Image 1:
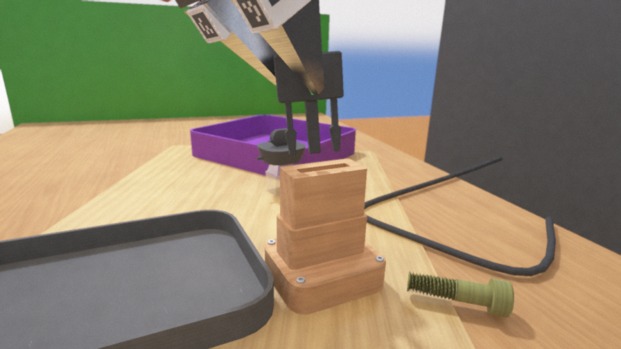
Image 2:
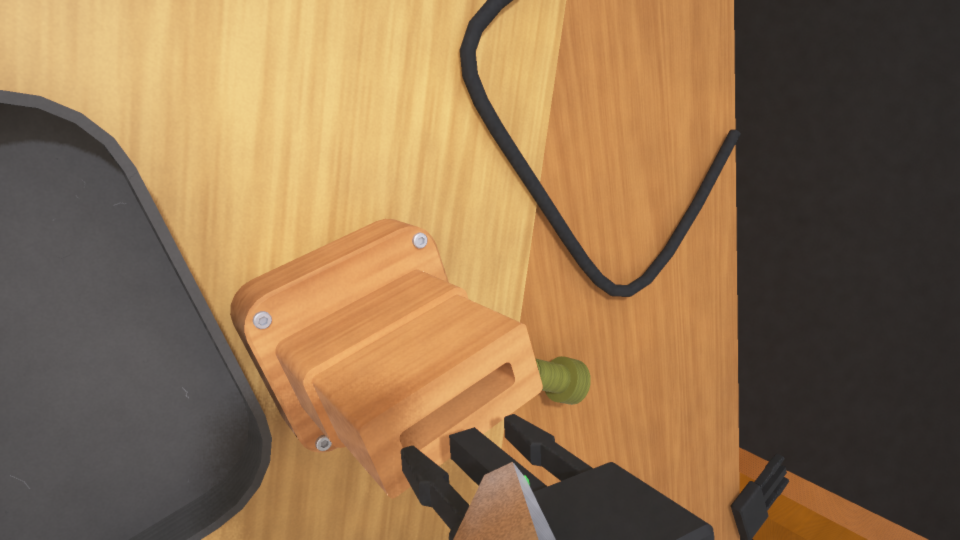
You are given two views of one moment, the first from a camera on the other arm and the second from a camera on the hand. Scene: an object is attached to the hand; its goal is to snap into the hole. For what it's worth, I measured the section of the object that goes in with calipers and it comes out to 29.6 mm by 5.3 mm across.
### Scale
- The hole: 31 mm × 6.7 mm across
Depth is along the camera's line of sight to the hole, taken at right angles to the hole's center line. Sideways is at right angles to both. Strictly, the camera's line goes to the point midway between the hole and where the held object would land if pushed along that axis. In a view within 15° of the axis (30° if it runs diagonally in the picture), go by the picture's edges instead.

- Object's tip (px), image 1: (314, 152)
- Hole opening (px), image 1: (323, 167)
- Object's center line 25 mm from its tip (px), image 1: (311, 105)
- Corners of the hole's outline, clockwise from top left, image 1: (295, 169), (345, 162), (351, 166), (300, 173)
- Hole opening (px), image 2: (460, 407)
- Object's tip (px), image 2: (461, 441)
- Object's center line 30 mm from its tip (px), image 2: (545, 516)
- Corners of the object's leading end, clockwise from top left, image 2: (400, 448), (515, 413), (516, 435), (402, 473)
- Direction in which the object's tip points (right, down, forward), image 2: [-0.50, -0.16, 0.85]
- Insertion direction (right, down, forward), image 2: [-0.58, -0.21, 0.79]
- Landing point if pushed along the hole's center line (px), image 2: (438, 423)
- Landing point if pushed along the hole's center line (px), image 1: (314, 169)
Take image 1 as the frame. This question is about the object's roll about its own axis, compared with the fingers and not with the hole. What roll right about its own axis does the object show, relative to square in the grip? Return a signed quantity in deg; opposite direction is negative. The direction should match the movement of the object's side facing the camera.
-31.9
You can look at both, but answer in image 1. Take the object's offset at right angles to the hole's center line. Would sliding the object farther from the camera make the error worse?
No
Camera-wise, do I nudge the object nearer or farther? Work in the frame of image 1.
farther
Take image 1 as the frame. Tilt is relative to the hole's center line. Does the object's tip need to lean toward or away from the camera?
It needs to lean away from the camera.
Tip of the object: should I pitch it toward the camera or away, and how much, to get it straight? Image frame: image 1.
Away, 2.7°
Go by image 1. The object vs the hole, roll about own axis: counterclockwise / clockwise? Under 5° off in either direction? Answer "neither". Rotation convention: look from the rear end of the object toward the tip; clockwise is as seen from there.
Clockwise
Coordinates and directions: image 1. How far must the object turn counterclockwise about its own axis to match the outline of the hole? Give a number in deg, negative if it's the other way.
17.4
